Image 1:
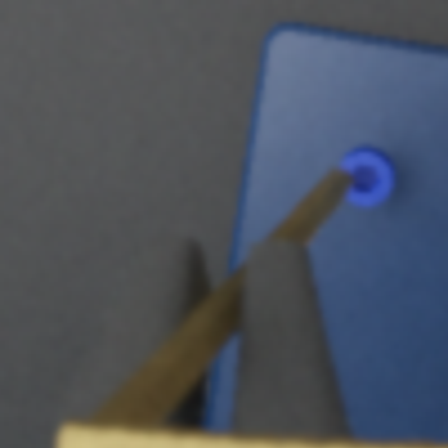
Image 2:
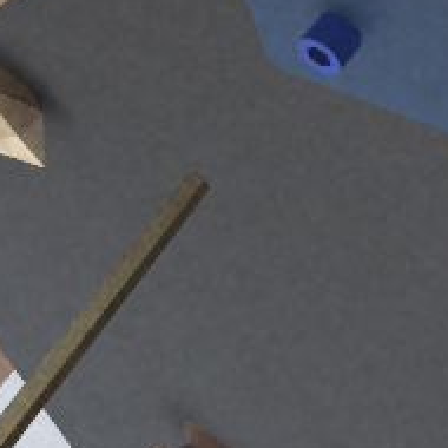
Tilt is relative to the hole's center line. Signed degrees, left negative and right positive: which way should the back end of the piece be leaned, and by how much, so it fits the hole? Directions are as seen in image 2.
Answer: -2.1°

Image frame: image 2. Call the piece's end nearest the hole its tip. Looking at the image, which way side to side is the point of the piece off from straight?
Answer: Left

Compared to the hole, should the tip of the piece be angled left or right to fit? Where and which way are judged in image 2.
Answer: Right.

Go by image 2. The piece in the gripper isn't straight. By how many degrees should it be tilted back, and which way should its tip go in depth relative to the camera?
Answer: 3.0°, tip away from the camera

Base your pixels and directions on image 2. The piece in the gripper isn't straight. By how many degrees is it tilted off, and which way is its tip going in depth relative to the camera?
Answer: 3.0°, tip toward the camera

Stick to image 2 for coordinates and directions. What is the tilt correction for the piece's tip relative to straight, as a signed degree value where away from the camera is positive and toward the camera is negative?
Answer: +3.0°

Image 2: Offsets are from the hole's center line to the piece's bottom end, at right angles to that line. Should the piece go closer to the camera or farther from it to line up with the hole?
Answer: Closer

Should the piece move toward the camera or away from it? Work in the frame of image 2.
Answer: toward

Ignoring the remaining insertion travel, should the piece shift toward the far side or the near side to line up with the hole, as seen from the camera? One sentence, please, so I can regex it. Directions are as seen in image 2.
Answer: It should shift toward the near side.

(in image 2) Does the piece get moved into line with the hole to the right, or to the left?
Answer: right
